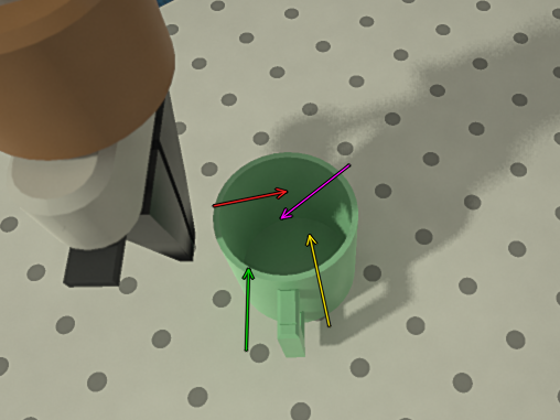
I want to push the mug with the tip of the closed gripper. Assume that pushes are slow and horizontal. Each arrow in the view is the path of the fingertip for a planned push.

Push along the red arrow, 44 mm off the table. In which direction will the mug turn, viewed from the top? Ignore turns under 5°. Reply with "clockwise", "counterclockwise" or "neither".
clockwise

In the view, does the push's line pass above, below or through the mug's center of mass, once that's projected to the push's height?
Above it

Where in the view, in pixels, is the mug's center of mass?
[293, 256]

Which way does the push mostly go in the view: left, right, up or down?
right

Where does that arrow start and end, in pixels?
From [213, 205] to [285, 191]
